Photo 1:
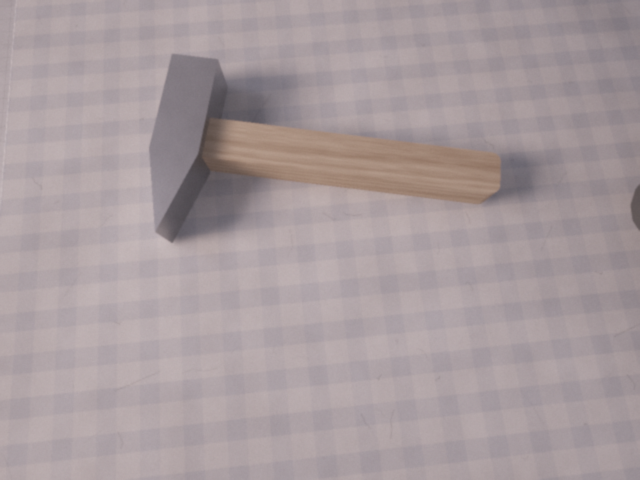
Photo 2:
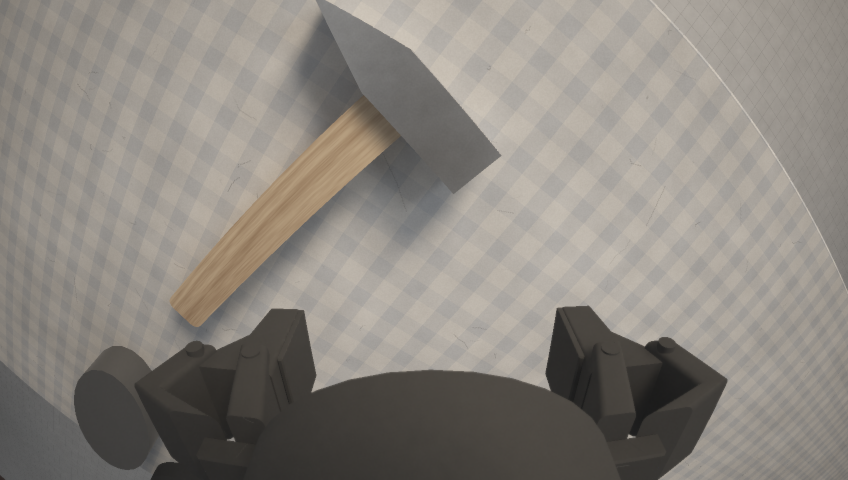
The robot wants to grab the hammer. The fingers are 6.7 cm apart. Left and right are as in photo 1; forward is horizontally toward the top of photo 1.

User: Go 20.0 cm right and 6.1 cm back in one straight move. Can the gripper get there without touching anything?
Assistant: Yes.
